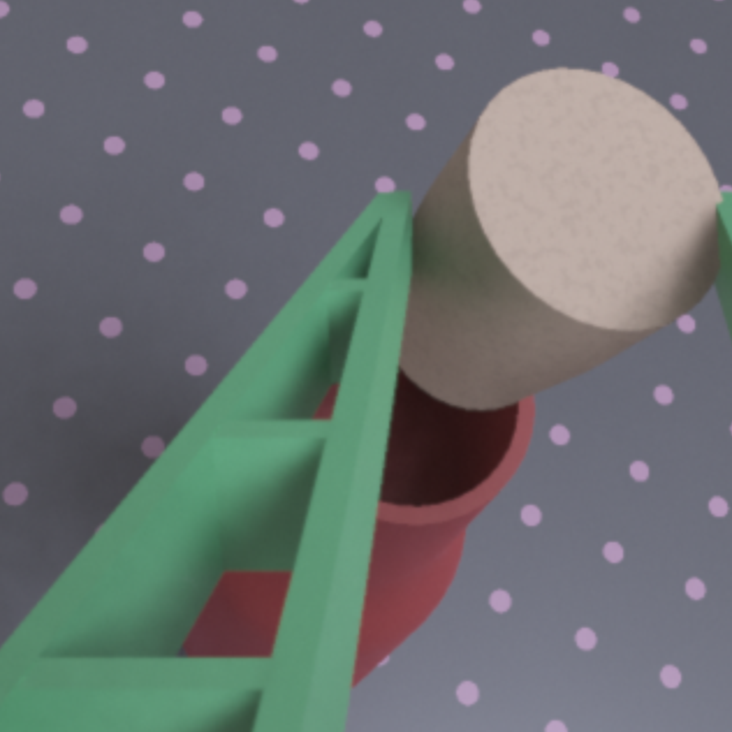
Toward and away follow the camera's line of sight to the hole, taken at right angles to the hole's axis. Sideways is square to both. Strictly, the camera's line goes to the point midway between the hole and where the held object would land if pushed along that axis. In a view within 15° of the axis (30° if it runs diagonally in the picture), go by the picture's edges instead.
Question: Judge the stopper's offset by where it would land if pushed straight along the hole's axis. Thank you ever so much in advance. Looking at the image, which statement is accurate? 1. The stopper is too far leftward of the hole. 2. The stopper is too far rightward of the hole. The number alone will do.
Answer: 2
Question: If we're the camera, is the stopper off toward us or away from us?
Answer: away from us
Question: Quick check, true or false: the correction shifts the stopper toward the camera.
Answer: True
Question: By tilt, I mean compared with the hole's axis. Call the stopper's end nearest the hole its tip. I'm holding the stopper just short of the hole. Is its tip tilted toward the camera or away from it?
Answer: Toward the camera.
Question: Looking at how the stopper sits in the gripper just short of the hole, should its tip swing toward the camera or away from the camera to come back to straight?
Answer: Its tip should swing 5° away from the camera.
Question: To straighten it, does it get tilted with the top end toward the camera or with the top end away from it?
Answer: Top toward
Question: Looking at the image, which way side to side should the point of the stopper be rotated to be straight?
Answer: Right
